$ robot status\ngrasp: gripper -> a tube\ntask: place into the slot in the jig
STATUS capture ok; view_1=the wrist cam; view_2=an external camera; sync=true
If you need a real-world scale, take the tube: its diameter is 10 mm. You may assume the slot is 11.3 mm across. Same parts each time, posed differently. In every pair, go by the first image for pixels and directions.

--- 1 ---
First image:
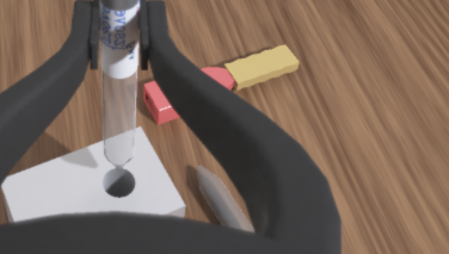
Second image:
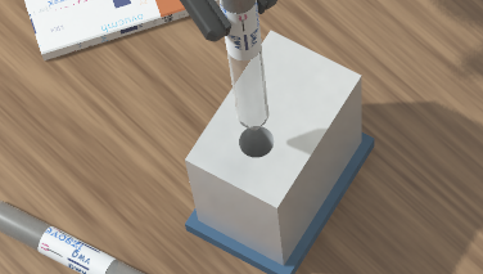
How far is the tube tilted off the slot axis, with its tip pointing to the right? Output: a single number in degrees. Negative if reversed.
0
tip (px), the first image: (119, 165)

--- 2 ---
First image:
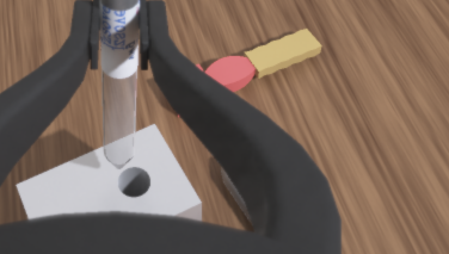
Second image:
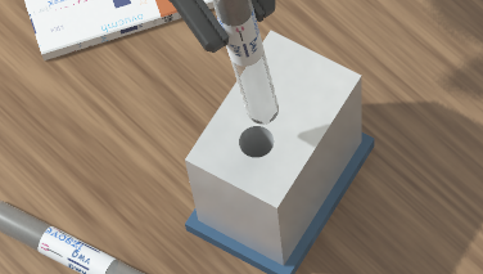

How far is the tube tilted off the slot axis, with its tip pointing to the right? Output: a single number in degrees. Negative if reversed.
-5
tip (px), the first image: (119, 165)
